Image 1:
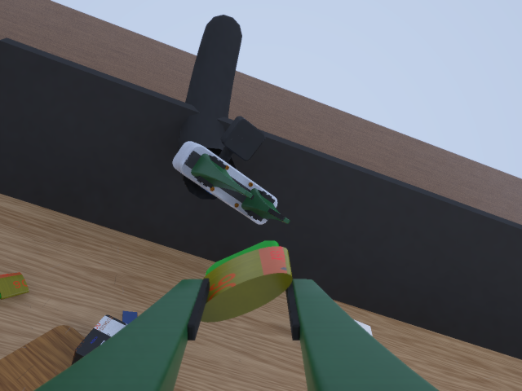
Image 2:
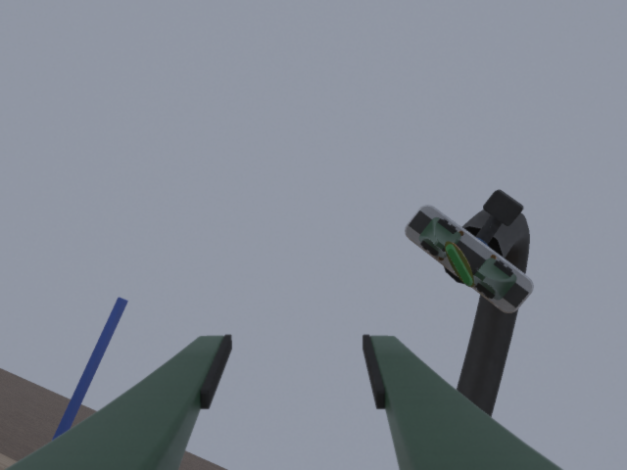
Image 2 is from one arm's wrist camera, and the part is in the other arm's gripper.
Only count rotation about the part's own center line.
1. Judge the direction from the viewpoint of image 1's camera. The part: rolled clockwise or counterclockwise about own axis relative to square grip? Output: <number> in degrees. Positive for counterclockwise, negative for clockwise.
24
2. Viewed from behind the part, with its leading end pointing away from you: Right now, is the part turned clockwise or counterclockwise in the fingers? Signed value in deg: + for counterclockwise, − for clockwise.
24
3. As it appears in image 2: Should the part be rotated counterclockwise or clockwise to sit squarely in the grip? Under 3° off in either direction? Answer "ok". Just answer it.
Counterclockwise
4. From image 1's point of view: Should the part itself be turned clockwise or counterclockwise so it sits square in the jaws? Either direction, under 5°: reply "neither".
Clockwise
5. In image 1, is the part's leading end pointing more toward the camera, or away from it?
Away
